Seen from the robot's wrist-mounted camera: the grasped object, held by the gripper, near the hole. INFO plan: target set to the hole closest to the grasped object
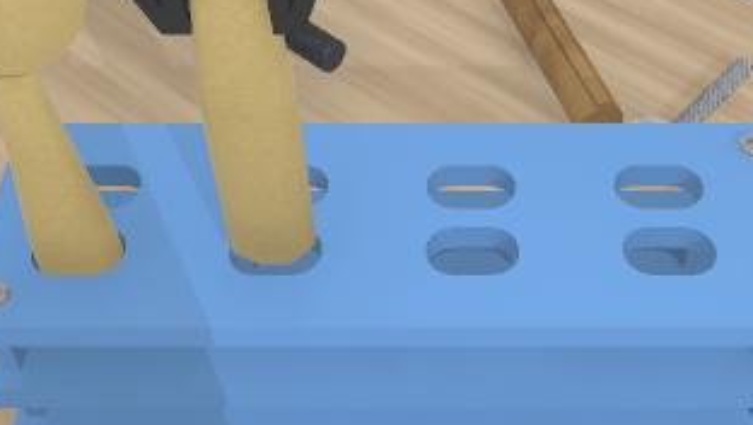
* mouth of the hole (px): [275, 250]
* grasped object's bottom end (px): [275, 251]
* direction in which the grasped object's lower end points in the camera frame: [0.00, 0.72, 0.70]
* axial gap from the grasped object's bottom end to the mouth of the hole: 0.1 mm
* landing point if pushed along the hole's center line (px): [275, 252]
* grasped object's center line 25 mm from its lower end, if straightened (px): [257, 151]
